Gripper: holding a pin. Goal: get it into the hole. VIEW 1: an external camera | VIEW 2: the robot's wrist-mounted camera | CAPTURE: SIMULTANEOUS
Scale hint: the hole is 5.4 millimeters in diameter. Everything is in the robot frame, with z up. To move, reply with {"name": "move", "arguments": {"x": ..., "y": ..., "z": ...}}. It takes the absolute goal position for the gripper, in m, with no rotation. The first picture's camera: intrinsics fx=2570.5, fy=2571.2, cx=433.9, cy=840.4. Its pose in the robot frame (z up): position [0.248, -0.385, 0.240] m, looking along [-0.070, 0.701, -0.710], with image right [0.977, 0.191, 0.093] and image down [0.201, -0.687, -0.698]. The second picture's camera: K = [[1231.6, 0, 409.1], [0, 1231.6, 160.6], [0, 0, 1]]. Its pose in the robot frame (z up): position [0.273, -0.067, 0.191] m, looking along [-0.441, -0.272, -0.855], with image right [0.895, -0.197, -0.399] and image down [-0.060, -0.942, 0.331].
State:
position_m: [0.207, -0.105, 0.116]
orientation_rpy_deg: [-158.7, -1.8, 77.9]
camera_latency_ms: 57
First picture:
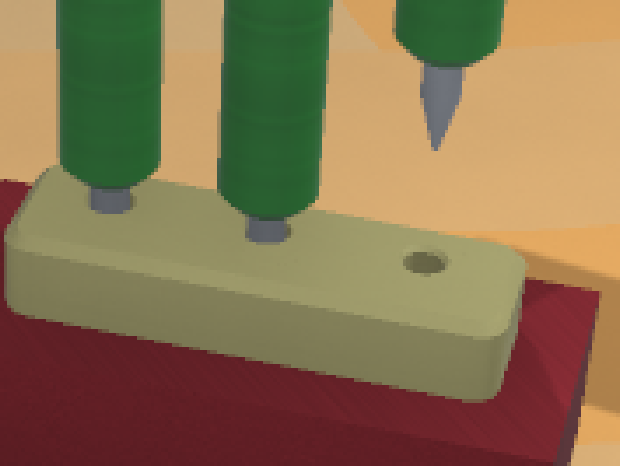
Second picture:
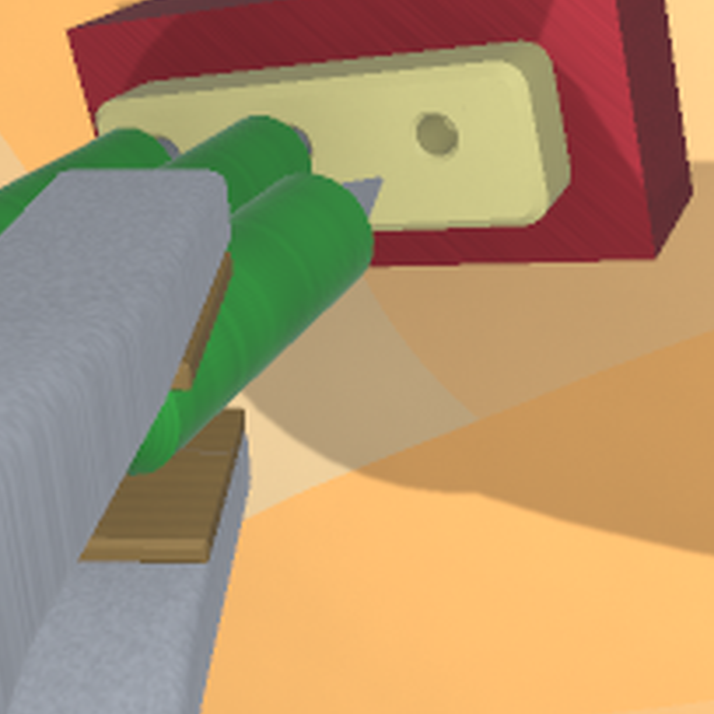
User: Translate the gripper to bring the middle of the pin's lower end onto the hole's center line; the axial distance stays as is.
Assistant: {"name": "move", "arguments": {"x": 0.207, "y": -0.105, "z": 0.116}}
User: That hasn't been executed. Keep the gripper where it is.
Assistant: {"name": "move", "arguments": {"x": 0.207, "y": -0.105, "z": 0.116}}
